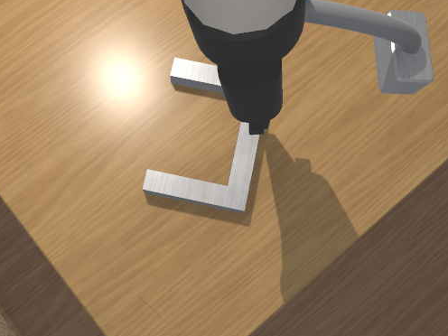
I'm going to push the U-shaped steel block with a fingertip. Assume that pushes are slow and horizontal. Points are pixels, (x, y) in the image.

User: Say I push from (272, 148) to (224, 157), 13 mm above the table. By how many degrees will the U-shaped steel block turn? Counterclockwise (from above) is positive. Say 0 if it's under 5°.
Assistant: -15
